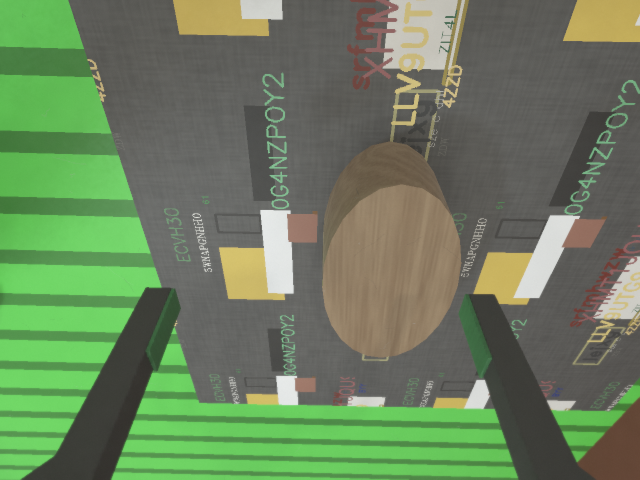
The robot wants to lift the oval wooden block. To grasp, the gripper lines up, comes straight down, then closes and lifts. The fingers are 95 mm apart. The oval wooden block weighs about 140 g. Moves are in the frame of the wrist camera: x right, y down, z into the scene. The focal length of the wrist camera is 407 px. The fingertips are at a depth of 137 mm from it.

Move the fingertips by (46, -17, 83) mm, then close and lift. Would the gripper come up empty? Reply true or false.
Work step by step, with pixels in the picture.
Open fingertips: (316, 244) and (493, 247)
Their height above the table: 11 mm
Way in: clear.
The fingers overlap it by 28 mm from their tips.
Width at the pads: 65 mm
Once gripped, the pads press on it head-on.
Weight: about 140 g
Center of mass: (385, 259), 2 mm horizontally from the middle of where it's gripped
The pads can hold that.
Answer: false
